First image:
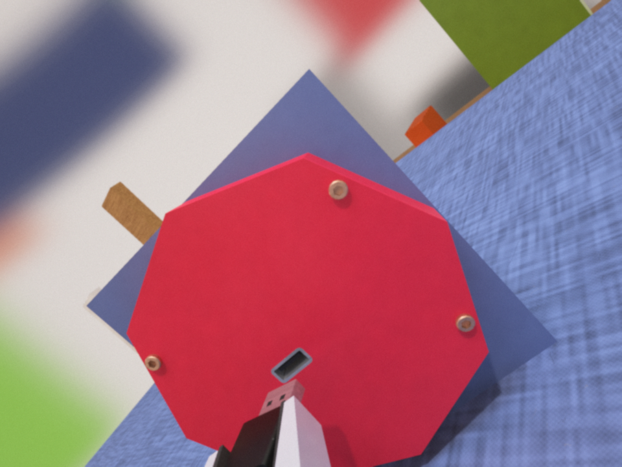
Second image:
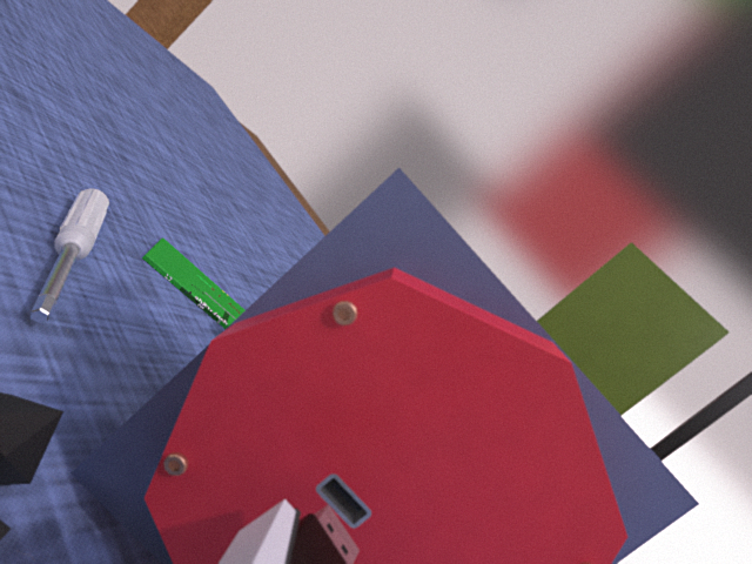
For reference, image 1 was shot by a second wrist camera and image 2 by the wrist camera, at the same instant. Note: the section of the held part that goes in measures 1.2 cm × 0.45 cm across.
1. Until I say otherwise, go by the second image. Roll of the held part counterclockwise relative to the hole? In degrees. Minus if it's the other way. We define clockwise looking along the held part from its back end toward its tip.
-4.9
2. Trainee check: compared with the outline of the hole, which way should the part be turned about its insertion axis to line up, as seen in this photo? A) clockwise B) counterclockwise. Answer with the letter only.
B
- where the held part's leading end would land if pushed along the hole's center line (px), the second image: (343, 501)
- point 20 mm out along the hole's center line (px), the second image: (331, 553)
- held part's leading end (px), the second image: (336, 532)
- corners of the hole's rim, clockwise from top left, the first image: (273, 371), (299, 350), (309, 359), (283, 380)
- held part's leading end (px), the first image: (286, 390)
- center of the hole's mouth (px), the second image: (343, 501)
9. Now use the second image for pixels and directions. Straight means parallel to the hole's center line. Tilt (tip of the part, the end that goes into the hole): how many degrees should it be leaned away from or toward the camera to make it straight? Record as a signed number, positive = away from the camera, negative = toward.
-7.2°
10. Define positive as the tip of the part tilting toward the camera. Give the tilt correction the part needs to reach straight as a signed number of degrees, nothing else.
7.2
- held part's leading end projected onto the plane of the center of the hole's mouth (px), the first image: (291, 365)
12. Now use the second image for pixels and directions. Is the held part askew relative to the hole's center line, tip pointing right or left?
right
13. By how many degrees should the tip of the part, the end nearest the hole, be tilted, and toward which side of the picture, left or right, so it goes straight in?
9.8° to the left
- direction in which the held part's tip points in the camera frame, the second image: [0.21, 0.00, 0.98]
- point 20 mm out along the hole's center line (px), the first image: (283, 407)
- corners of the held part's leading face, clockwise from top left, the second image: (313, 514), (329, 503), (360, 550), (344, 561)
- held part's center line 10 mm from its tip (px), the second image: (323, 554)
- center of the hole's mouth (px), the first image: (291, 365)
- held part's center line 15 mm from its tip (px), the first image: (270, 433)
